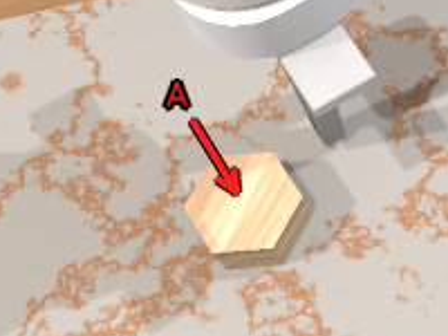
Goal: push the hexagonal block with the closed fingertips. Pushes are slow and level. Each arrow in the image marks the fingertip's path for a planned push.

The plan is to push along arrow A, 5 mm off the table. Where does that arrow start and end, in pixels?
From [193, 122] to [236, 190]

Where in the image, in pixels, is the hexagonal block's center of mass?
[249, 211]

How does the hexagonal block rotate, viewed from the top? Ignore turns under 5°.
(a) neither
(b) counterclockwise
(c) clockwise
a
